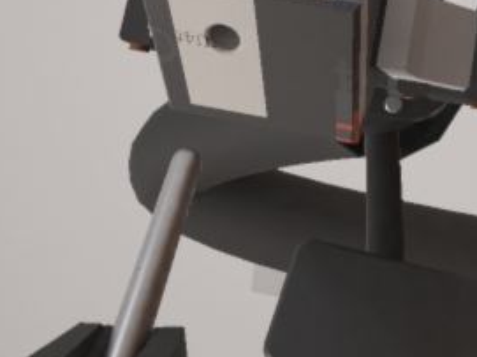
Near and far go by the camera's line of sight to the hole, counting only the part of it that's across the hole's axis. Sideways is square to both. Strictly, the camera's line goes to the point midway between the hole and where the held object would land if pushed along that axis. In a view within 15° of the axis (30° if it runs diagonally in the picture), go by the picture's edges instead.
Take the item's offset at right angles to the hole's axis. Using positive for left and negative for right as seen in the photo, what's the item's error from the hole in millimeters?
-4.4 mm
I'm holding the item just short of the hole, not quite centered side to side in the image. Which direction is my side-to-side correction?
Leftward.
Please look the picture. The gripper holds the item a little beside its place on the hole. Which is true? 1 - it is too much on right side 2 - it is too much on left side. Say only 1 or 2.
1
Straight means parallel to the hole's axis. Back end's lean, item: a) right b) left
a
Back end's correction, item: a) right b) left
b
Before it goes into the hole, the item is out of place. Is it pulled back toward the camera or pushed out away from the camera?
Pushed out
